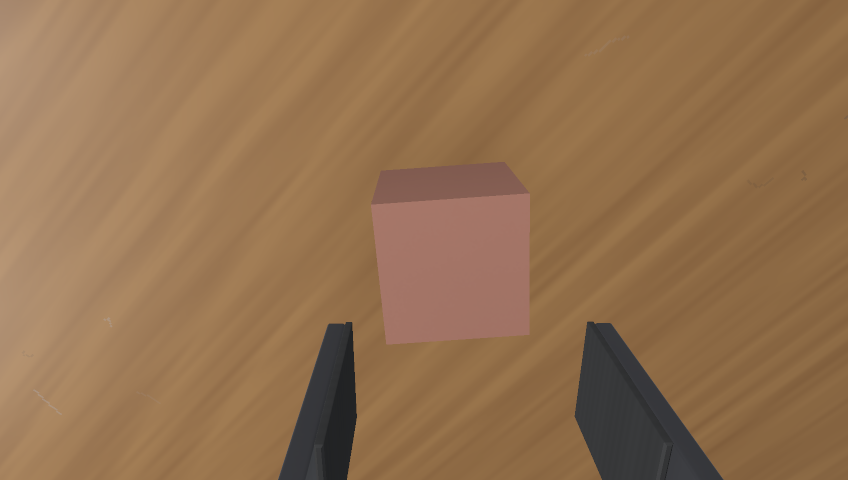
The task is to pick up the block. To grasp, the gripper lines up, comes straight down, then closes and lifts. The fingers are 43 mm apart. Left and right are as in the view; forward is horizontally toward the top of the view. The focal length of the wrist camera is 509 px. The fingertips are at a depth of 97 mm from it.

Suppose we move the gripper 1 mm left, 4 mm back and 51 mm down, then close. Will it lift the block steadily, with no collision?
Yes.

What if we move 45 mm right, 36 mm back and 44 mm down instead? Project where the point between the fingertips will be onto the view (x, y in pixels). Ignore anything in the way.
[601, 383]

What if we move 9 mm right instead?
[514, 369]

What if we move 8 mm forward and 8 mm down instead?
[465, 314]

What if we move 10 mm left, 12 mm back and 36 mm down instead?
[415, 328]

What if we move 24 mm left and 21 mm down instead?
[353, 318]

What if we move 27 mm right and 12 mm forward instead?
[619, 313]
